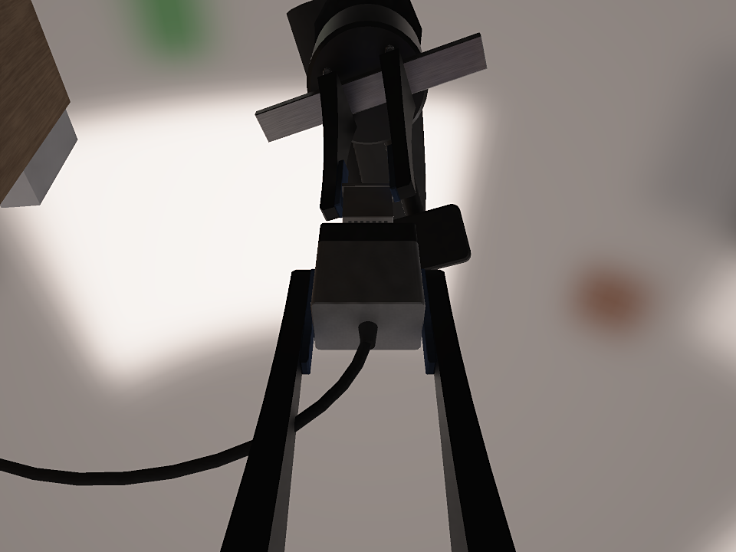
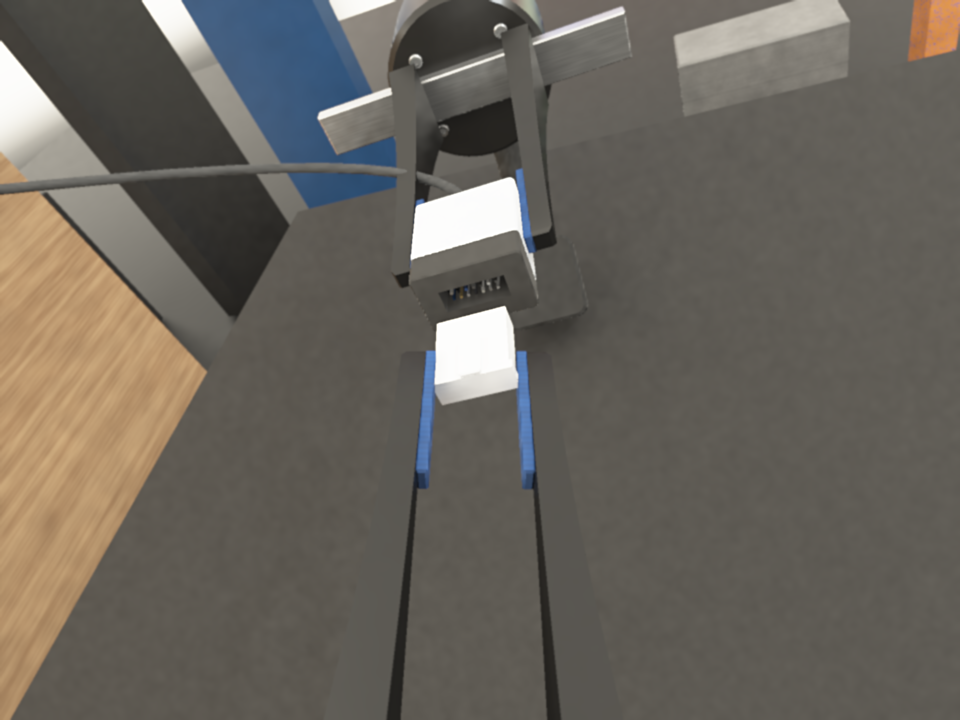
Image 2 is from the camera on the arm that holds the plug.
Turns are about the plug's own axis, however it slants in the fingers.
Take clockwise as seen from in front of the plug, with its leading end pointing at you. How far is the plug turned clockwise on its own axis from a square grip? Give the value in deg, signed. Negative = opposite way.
18.9
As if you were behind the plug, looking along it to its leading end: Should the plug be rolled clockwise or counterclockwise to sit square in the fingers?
clockwise
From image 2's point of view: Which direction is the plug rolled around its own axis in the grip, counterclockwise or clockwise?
counterclockwise
